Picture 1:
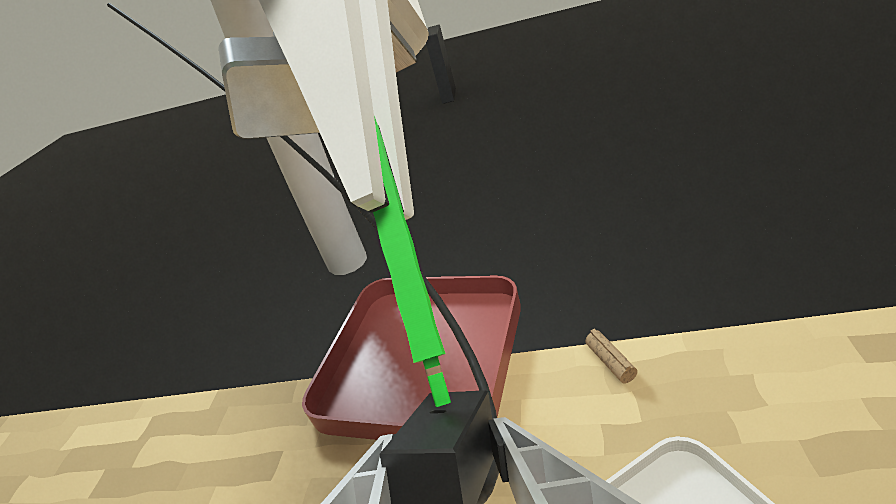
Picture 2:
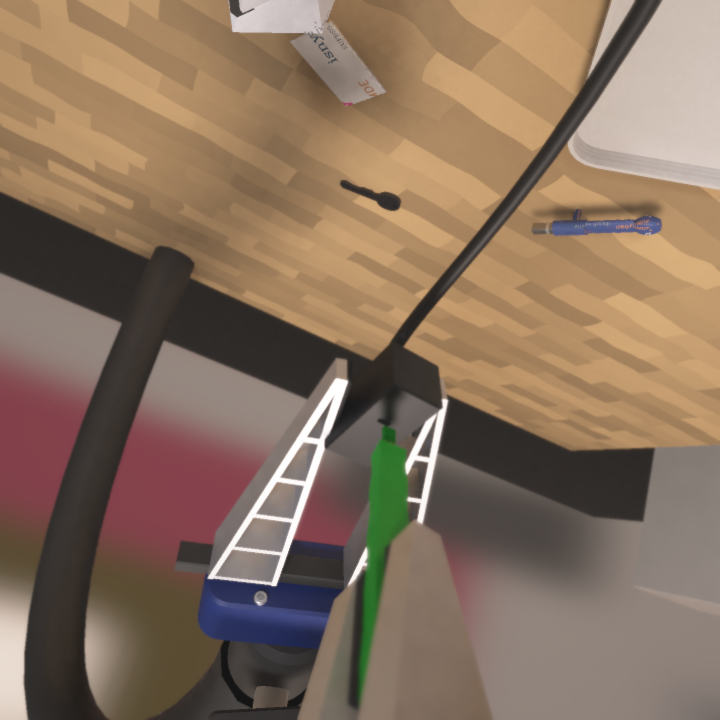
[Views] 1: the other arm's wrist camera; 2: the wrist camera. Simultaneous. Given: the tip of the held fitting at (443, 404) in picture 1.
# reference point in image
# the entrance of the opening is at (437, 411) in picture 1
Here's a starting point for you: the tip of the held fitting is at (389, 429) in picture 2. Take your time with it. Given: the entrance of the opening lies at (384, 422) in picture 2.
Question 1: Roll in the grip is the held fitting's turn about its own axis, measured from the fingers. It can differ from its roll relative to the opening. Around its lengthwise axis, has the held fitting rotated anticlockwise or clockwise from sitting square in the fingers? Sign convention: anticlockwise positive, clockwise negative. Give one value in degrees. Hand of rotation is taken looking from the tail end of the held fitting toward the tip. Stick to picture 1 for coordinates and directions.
12.5
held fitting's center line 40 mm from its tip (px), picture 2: (388, 532)

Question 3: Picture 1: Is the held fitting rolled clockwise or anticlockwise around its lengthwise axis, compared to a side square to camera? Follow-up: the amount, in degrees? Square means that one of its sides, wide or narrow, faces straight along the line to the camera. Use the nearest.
Can't tell exactly from this view: probably between 29.0 degrees clockwise and 0.0 degrees. I'd look again from closer, or from another side.
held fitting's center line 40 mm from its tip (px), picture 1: (397, 245)

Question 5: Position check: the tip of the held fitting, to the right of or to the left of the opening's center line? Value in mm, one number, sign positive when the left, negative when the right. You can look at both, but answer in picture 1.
-2

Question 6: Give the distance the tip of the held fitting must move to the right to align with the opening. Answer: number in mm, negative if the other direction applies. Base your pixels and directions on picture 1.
-2
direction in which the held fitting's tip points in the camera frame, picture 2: [0.04, -0.42, 0.90]
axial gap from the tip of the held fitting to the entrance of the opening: 2 mm
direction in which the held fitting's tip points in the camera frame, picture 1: [0.29, 0.93, -0.23]
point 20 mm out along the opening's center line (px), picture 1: (424, 328)

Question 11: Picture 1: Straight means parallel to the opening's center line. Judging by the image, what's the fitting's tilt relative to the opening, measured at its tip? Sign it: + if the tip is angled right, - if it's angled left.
7.2°
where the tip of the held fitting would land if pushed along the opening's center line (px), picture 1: (444, 411)
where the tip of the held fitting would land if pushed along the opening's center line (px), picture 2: (388, 424)

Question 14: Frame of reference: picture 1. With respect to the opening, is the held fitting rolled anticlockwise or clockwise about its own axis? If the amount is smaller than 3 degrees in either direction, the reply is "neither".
anticlockwise

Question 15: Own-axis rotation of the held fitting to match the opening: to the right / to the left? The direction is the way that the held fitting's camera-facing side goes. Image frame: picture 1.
left

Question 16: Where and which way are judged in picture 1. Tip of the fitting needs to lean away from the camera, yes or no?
Yes

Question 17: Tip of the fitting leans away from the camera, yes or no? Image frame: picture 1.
No

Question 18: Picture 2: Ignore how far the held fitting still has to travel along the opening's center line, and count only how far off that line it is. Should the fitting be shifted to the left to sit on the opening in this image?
Yes
